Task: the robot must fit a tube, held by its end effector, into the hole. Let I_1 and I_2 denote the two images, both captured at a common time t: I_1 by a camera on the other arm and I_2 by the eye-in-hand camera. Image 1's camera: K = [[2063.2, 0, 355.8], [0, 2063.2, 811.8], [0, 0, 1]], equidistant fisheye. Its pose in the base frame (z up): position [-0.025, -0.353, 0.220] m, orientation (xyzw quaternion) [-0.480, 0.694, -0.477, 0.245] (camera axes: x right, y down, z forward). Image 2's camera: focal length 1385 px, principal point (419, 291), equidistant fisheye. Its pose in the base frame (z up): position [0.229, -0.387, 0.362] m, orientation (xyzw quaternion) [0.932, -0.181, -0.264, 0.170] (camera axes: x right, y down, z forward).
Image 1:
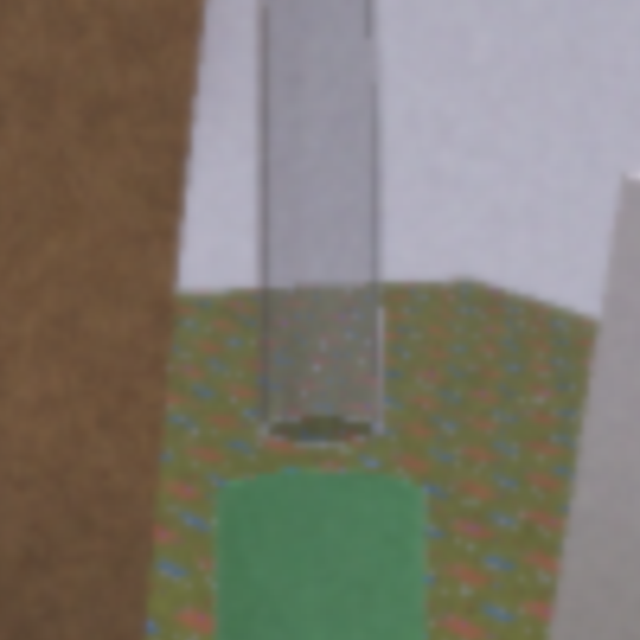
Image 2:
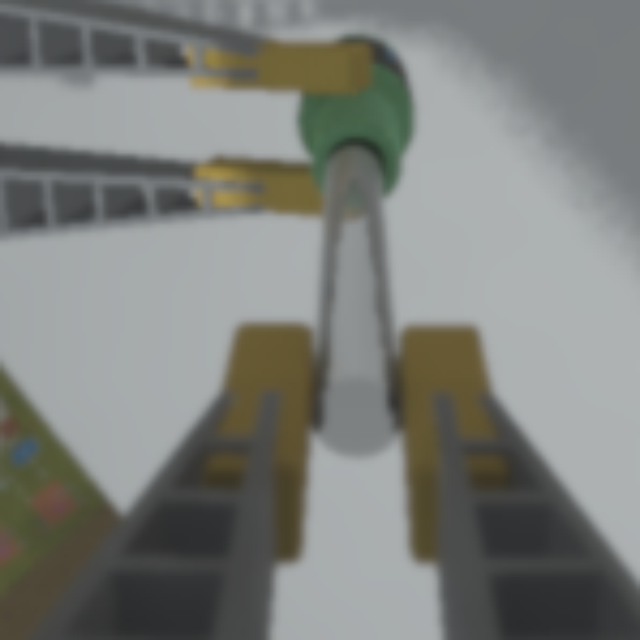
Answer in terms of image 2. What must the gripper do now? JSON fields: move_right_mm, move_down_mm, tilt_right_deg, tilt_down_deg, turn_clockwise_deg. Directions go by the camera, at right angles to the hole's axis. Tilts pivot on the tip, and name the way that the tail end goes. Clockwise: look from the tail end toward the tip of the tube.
{"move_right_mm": 0.5, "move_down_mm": -0.1, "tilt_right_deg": 0, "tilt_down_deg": 0, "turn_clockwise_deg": 0}
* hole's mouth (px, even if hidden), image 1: (319, 491)
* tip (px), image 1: (320, 430)
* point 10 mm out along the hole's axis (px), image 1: (319, 355)
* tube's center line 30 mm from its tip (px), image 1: (319, 44)
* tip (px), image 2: (353, 173)
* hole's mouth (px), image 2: (356, 166)
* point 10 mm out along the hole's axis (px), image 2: (356, 181)
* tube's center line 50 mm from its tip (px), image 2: (354, 272)
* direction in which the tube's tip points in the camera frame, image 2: [-0.05, -0.33, 0.94]
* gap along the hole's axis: 4.3 mm
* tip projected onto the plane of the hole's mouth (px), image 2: (353, 166)
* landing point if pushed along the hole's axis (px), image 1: (320, 489)
